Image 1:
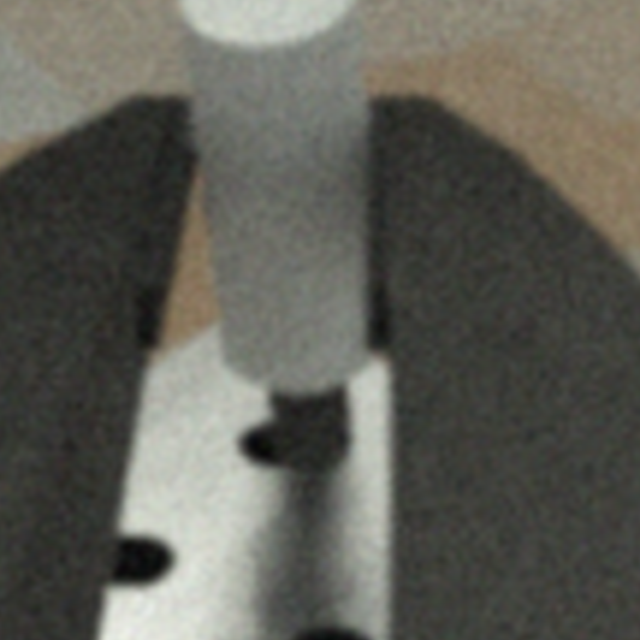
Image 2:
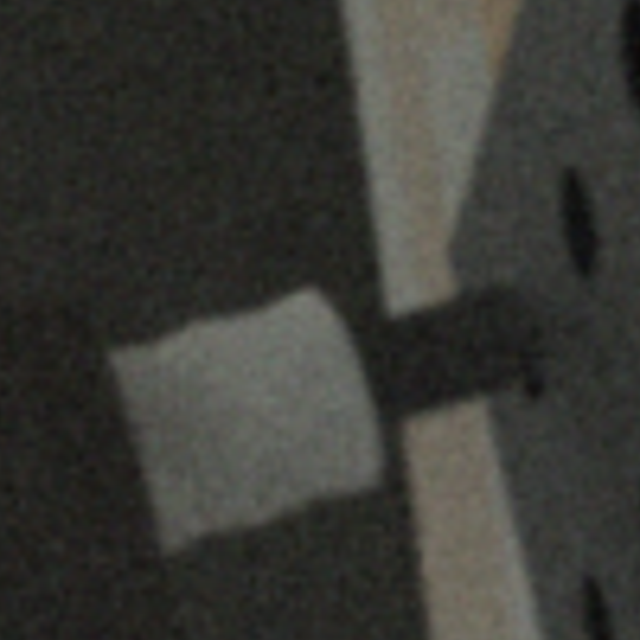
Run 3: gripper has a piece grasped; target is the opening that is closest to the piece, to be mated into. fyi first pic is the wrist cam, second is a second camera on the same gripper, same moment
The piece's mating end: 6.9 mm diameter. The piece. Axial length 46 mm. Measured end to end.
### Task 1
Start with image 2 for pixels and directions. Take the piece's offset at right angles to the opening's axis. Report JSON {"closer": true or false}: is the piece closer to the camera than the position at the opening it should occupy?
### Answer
{"closer": true}

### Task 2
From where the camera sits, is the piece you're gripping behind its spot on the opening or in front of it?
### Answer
In front

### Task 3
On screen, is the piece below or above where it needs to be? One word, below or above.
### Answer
above

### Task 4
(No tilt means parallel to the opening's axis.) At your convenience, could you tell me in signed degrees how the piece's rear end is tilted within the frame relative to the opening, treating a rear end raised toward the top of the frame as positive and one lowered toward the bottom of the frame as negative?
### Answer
-8°

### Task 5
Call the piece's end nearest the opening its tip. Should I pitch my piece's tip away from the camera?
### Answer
No.
